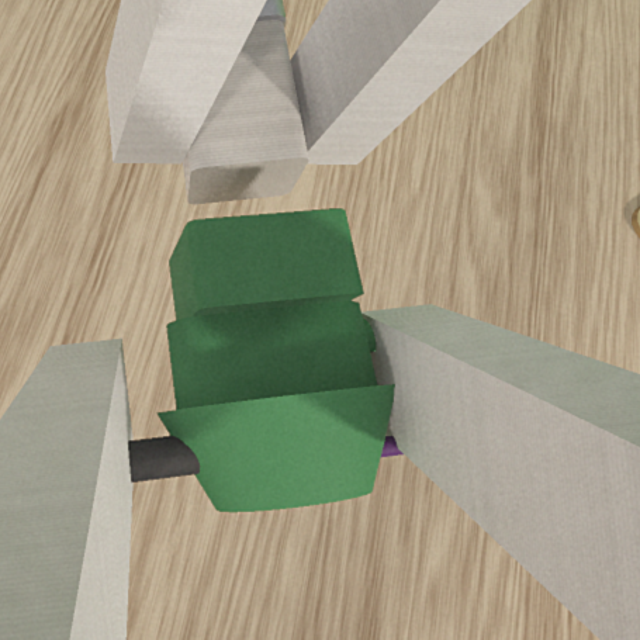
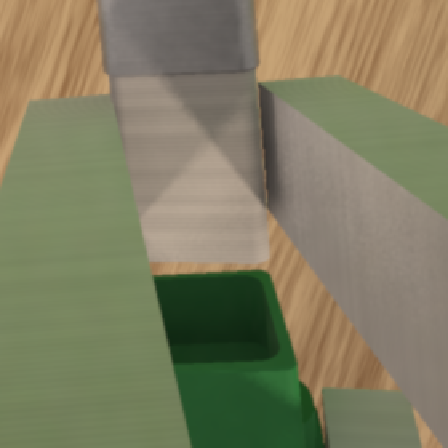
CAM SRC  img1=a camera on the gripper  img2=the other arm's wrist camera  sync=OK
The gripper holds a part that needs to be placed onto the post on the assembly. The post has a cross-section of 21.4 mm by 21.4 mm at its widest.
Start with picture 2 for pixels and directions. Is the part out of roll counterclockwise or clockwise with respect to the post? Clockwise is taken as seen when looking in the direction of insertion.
Clockwise
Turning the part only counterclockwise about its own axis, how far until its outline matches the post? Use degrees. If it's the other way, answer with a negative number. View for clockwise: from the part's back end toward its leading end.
7
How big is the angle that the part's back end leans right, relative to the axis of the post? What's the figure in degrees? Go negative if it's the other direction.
1
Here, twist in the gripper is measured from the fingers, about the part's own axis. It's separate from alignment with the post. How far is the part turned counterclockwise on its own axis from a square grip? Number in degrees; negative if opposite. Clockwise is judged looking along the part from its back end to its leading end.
-7
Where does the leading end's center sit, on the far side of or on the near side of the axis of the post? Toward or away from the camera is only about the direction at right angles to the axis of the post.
Near side
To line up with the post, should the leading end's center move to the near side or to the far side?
Far side
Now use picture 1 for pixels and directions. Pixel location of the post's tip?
(244, 182)
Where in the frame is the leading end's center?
(249, 237)
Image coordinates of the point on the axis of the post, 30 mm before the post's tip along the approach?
(268, 341)
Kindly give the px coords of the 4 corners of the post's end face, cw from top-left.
(190, 168), (311, 156), (289, 194), (187, 205)
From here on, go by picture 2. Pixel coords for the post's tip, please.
(199, 227)
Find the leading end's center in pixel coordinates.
(195, 316)
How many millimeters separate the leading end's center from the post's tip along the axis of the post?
12 mm
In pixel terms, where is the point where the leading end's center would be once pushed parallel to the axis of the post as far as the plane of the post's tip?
(188, 243)
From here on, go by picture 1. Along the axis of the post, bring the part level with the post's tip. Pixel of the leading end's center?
(239, 174)
